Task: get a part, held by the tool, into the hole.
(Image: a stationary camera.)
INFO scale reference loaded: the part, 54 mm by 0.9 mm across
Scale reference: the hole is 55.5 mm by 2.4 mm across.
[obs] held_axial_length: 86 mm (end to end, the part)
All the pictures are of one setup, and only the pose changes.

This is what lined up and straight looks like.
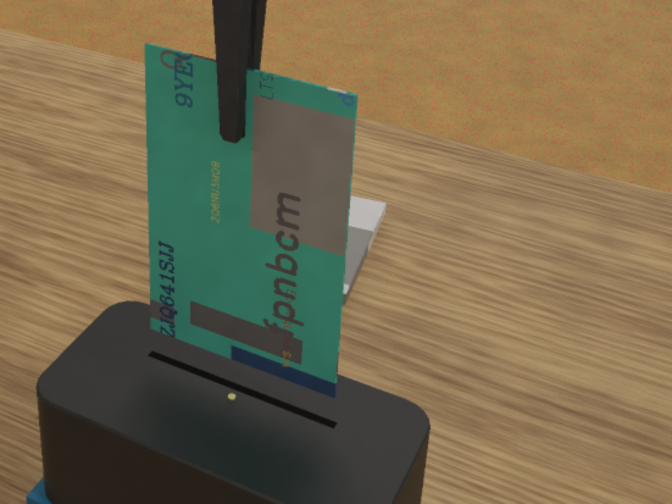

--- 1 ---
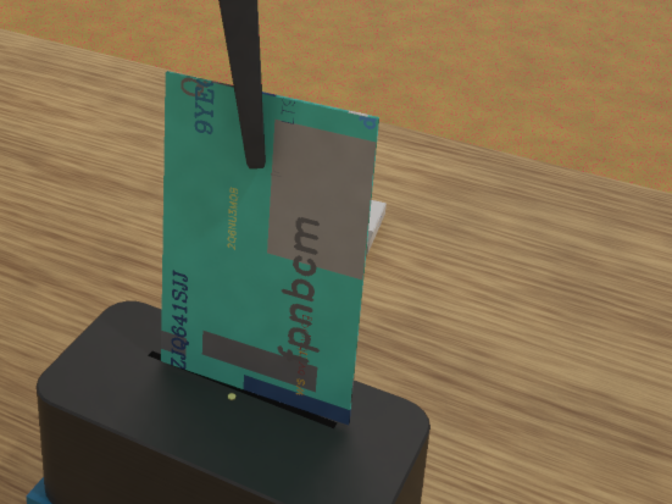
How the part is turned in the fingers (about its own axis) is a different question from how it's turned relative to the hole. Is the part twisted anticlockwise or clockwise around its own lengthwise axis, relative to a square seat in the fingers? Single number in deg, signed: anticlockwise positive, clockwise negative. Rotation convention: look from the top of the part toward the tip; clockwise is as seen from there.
-24
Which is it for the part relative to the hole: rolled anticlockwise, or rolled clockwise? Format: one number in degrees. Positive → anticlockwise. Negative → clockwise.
3
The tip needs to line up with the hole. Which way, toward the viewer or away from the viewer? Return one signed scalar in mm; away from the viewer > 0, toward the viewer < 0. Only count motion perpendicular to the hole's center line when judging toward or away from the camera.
1.9
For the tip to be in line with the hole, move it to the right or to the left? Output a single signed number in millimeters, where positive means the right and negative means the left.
-3.4
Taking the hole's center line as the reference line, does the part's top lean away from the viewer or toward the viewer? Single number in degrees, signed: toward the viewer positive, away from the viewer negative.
-4

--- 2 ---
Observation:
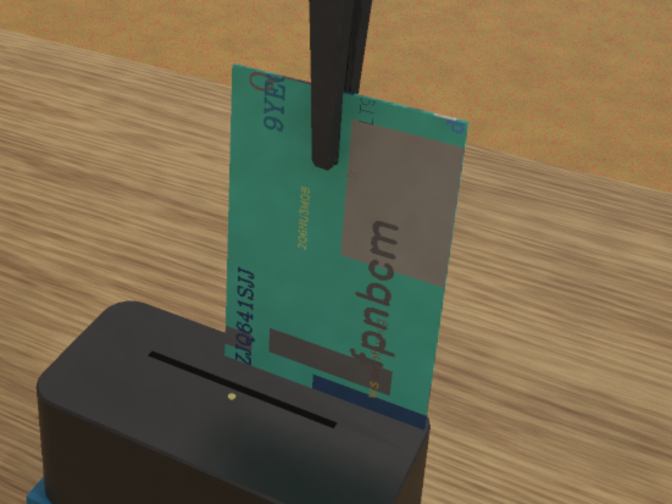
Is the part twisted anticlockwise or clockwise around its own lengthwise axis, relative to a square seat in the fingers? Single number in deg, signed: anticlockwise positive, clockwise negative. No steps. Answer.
7
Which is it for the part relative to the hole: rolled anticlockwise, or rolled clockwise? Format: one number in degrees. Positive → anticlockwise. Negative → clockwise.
1
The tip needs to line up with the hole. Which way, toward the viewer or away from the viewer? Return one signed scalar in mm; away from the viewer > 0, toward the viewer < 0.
9.9
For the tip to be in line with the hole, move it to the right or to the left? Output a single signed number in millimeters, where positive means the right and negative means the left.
-21.2
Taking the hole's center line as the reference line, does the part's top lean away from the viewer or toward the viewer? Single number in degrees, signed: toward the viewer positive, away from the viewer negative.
1

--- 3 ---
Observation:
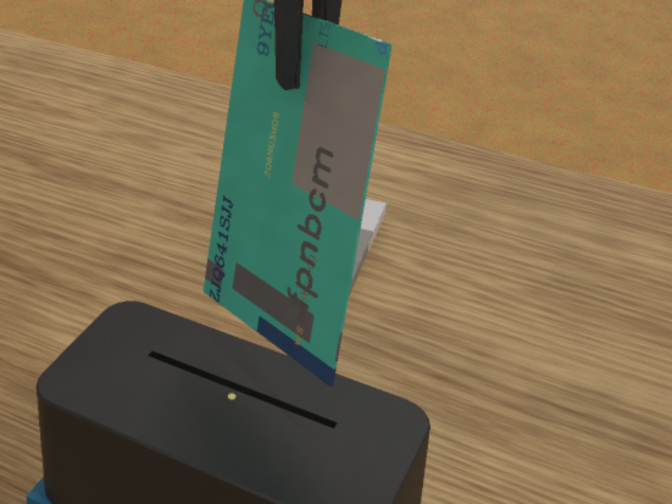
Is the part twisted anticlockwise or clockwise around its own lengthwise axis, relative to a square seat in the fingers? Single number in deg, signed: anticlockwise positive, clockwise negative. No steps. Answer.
13
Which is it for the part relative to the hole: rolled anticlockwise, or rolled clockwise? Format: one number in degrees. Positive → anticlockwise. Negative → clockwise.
-27
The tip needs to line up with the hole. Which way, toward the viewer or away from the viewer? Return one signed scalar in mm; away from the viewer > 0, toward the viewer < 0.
-3.2
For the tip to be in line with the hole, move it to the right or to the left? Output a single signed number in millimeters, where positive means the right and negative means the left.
-6.0
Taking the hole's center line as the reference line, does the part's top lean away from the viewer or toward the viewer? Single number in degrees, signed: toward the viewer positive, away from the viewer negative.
-13

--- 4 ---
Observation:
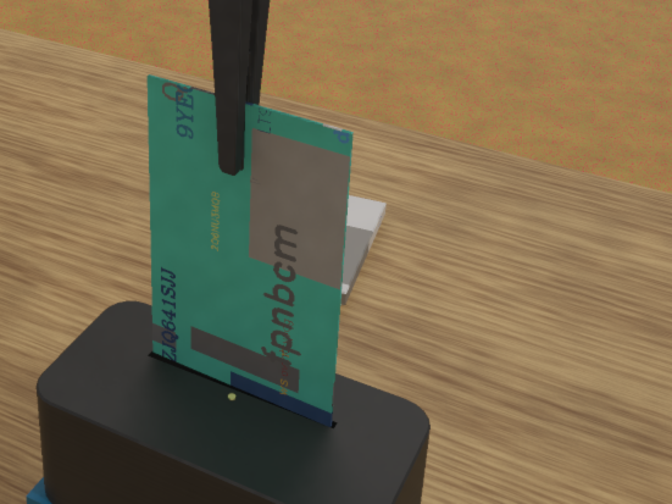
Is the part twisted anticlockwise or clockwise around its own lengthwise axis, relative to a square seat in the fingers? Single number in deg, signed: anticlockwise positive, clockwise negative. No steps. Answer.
0
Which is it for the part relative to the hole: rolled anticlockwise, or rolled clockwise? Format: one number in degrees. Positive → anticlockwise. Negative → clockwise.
-2
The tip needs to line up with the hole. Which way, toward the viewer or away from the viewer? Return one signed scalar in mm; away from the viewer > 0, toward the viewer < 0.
0.0
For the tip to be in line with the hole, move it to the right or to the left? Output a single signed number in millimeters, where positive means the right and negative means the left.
0.1
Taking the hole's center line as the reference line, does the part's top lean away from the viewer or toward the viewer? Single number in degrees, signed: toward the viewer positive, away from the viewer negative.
0

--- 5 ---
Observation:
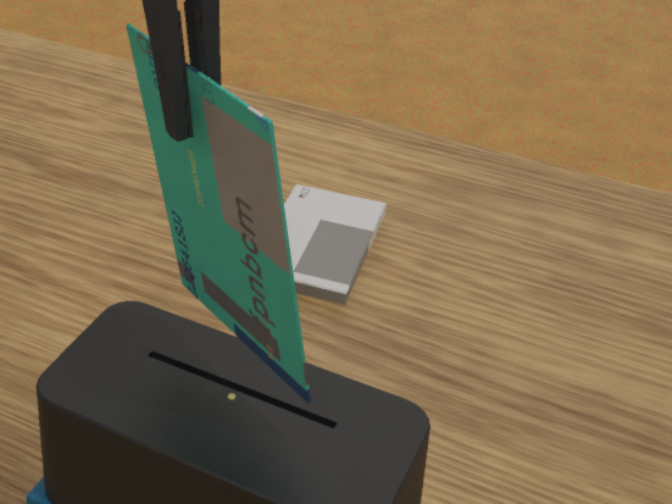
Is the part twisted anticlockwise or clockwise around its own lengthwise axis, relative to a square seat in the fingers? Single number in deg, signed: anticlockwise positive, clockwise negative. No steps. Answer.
2
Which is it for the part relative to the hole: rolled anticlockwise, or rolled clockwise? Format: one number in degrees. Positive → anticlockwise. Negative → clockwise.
-26
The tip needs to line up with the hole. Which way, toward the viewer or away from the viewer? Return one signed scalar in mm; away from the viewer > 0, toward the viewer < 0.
-0.1
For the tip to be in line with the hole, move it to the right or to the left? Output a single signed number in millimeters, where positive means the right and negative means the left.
-0.6
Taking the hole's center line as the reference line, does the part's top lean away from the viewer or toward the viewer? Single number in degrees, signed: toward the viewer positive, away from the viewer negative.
8

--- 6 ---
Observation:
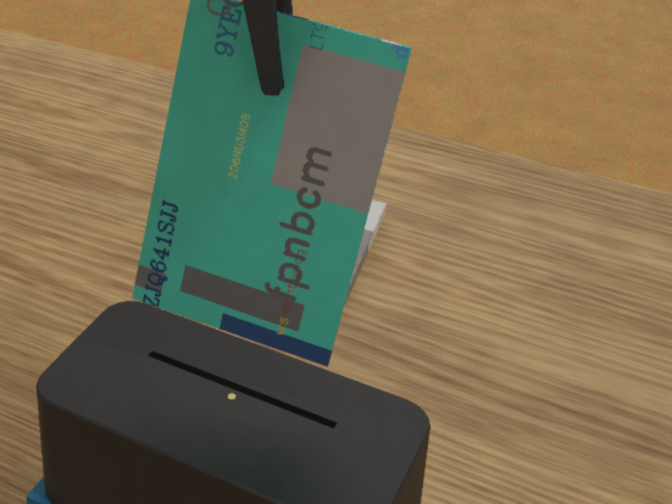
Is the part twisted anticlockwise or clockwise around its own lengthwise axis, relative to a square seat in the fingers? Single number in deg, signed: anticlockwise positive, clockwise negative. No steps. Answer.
-2
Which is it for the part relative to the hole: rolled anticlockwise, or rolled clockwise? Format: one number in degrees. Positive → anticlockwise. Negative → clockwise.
10
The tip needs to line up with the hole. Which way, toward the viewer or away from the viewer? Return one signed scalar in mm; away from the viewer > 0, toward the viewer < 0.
-0.5
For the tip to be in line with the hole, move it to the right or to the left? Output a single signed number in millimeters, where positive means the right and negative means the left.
3.2
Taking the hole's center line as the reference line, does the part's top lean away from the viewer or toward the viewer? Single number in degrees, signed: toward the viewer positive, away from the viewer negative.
-8

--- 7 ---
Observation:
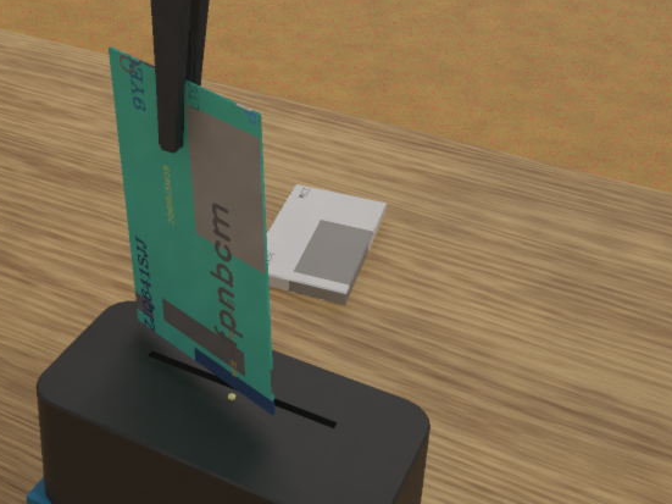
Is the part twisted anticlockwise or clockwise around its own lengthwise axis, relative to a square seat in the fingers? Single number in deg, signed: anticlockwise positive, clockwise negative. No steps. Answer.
-22
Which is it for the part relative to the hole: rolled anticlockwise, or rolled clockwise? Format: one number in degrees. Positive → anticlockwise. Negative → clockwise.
-19
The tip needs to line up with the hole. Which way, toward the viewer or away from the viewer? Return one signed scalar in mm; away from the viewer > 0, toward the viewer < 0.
-4.9
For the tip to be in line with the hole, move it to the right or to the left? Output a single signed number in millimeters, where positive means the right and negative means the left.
9.9
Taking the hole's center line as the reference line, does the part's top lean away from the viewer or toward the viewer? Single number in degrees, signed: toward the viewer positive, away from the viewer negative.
-1
